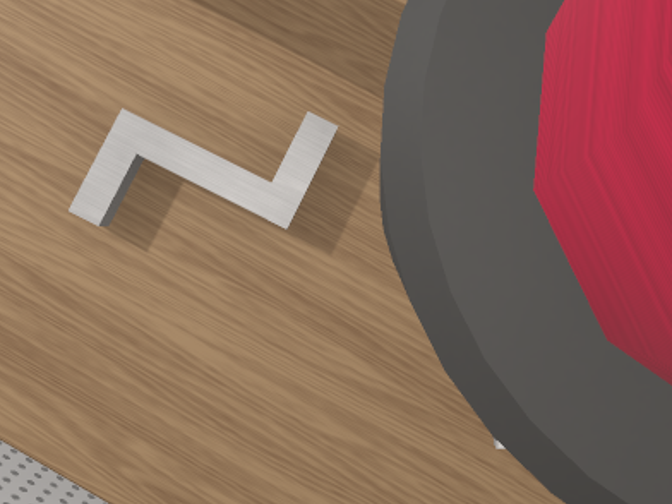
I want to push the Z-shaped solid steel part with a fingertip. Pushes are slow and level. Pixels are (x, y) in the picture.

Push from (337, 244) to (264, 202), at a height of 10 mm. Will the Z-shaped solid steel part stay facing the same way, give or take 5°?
Yes
